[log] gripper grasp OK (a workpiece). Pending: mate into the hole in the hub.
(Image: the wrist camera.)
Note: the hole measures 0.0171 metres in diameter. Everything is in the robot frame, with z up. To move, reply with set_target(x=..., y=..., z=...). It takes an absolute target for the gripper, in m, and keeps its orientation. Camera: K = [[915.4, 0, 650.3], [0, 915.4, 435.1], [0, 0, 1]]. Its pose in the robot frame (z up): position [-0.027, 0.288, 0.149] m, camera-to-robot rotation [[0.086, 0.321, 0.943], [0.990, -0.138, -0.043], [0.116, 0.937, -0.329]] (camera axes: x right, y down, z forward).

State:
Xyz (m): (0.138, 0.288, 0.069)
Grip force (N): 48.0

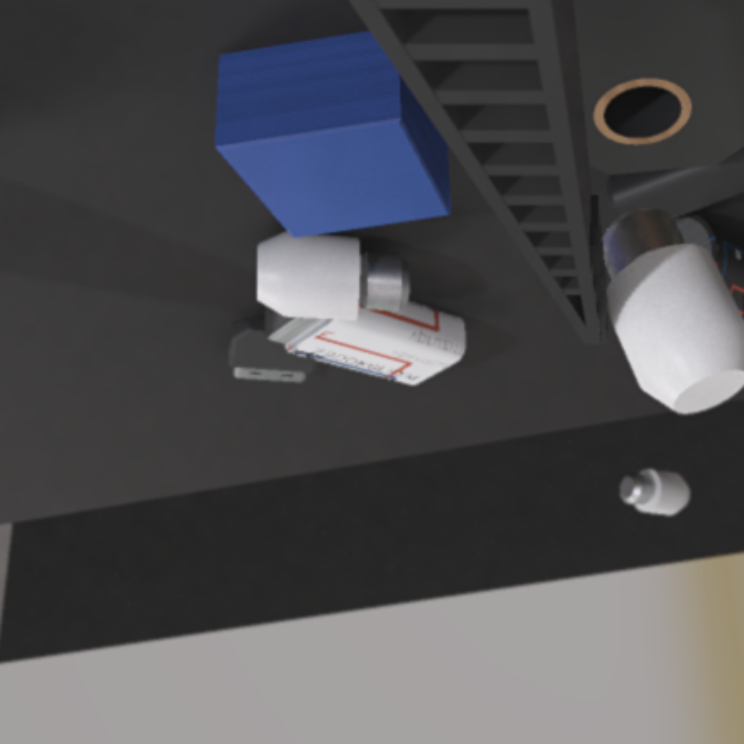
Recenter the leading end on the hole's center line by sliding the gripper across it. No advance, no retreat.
set_target(x=0.140, y=0.293, z=0.069)

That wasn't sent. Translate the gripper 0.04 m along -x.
set_target(x=0.098, y=0.288, z=0.069)
